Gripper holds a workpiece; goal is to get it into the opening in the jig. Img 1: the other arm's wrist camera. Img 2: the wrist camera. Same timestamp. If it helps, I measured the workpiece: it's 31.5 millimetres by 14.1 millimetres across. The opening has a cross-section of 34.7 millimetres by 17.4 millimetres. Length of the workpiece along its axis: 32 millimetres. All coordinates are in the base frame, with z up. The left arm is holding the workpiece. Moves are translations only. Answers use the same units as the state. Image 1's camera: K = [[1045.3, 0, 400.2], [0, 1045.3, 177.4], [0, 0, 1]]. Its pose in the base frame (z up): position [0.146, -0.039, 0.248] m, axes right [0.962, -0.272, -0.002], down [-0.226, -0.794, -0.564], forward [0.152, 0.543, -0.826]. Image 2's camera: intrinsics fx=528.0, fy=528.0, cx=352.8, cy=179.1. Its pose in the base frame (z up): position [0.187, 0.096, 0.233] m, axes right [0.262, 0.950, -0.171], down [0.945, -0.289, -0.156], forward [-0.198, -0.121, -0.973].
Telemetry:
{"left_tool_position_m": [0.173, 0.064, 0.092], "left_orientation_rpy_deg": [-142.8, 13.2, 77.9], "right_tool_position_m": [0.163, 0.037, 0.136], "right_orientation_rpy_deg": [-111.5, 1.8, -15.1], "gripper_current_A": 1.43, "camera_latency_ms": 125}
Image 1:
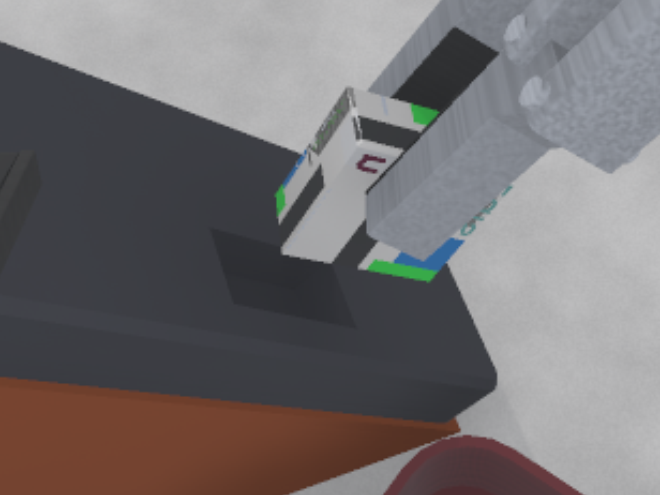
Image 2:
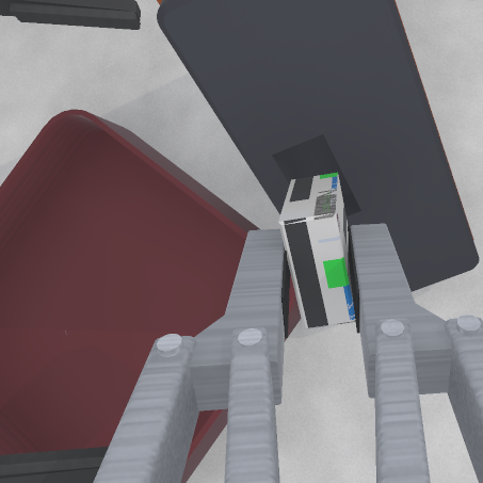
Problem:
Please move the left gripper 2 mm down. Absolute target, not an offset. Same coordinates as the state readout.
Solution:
[0.173, 0.064, 0.090]
